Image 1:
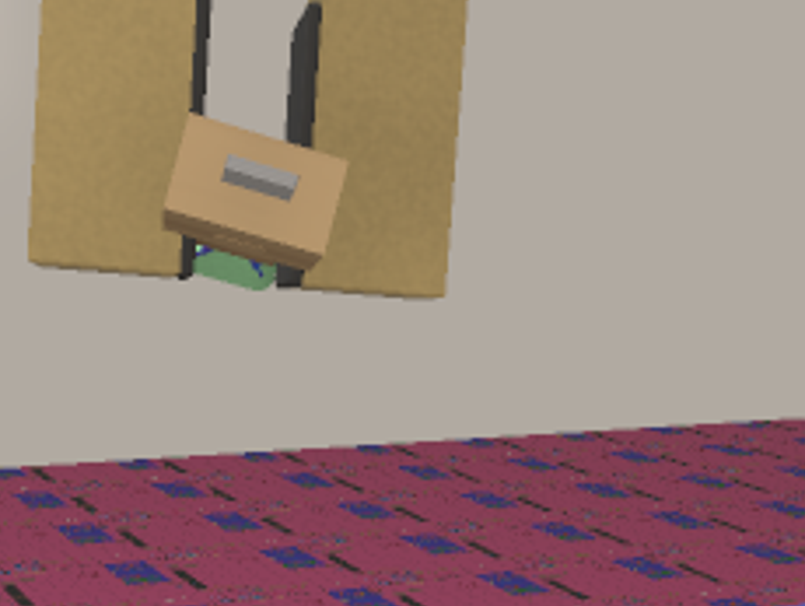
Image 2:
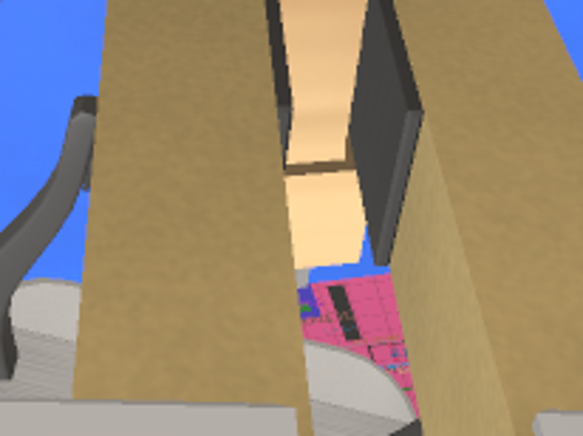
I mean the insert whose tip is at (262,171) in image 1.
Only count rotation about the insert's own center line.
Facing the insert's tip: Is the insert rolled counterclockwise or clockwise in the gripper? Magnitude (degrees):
Clockwise, 11°
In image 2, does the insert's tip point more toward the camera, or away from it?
Away
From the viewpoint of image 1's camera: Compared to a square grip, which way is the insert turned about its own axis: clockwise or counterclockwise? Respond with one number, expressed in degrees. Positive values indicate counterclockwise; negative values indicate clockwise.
-11
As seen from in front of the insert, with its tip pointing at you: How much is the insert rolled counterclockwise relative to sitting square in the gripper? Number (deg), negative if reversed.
-11
